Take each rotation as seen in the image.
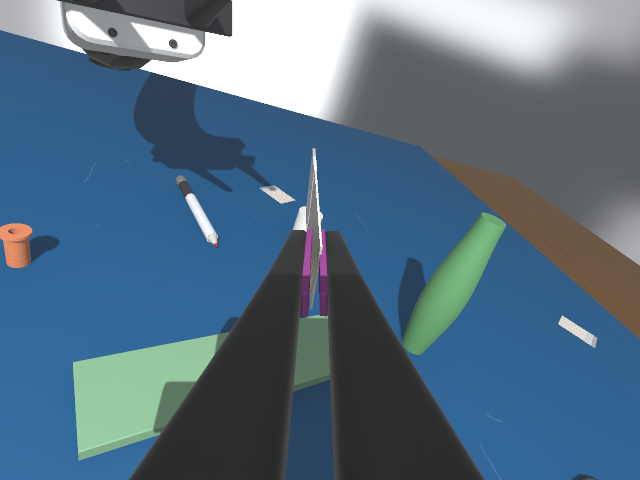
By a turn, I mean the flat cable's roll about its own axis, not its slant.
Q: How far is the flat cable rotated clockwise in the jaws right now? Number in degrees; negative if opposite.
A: +5
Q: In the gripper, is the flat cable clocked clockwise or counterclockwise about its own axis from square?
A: clockwise
